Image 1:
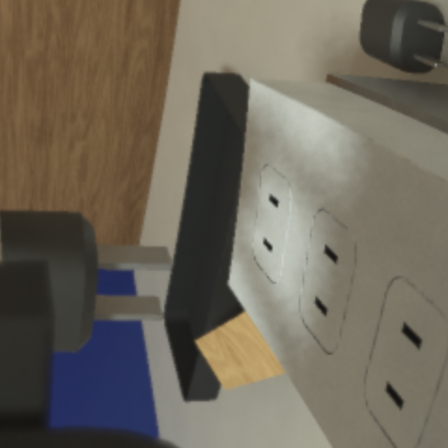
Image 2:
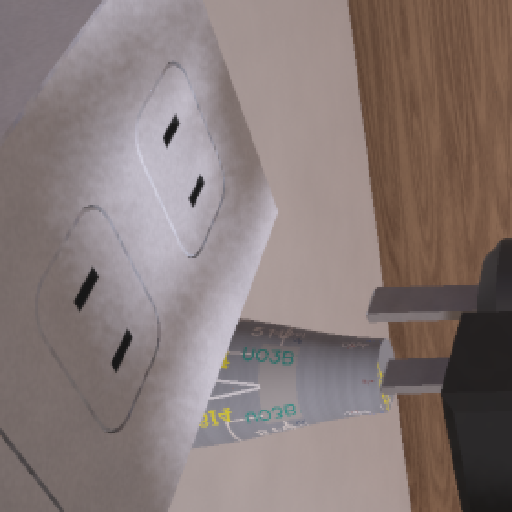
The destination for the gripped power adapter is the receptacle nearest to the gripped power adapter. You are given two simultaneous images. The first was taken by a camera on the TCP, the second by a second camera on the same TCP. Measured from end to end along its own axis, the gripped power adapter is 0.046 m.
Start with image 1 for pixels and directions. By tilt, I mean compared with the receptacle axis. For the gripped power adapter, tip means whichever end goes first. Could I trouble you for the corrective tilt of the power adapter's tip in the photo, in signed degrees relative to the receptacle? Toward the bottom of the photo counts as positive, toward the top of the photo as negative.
-2°
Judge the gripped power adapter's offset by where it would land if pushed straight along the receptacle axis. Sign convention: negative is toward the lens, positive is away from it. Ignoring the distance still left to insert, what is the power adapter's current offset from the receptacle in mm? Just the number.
-4.2
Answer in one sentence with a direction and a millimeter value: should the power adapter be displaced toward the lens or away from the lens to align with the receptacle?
It should be displaced 4.2 mm away from the lens.
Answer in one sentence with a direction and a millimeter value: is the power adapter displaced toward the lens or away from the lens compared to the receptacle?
It is displaced 4.2 mm toward the lens.
